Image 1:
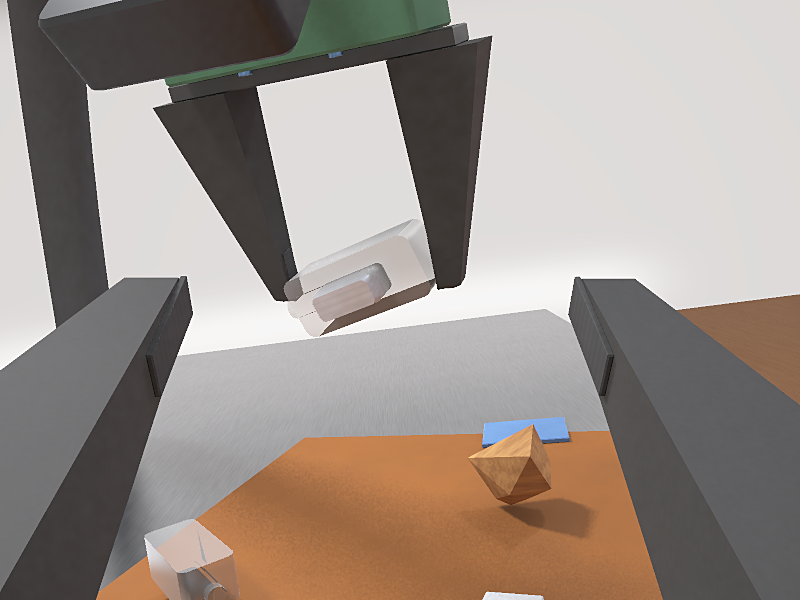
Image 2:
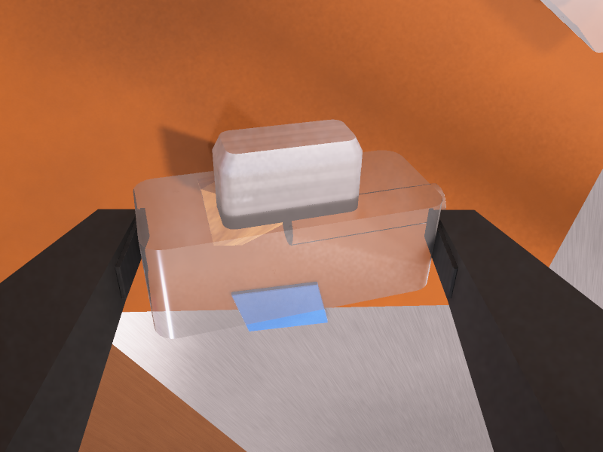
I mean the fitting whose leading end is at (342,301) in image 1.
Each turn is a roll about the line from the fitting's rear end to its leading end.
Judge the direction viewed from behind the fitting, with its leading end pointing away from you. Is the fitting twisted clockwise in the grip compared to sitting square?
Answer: yes
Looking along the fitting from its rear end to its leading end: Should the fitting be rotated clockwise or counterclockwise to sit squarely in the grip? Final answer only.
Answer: counterclockwise
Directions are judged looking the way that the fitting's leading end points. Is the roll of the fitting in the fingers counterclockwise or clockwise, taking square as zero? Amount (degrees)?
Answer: clockwise, 16 degrees
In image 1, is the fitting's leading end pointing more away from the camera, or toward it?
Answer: toward
